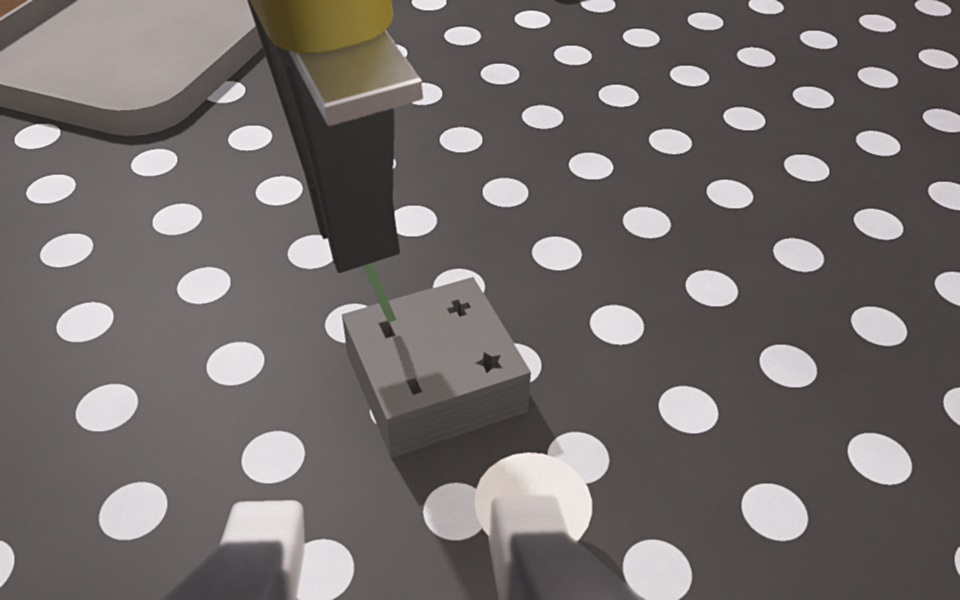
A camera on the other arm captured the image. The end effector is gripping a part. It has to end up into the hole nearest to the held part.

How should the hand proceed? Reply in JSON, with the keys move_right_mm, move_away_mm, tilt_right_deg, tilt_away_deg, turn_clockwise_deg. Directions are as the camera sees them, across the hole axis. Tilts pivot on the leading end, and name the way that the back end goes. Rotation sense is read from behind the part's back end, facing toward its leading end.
{"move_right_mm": -1.4, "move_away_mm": 1.0, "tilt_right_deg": 13, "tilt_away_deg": -2, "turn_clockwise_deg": 0}
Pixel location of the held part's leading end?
x=389, y=315
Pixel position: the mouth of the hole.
x=387, y=329
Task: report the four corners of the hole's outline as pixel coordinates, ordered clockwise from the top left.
x=378, y=323, x=388, y=320, x=395, y=335, x=385, y=338
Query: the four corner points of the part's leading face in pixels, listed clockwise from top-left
x=382, y=310, x=390, y=307, x=396, y=319, x=388, y=323
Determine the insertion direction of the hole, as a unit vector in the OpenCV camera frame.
[-0.02, 0.70, 0.71]
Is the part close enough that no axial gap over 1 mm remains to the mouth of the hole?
no
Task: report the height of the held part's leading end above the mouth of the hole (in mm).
8.7
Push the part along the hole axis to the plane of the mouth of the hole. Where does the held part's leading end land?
x=390, y=330
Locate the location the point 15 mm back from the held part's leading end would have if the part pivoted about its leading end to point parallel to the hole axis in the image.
x=387, y=287
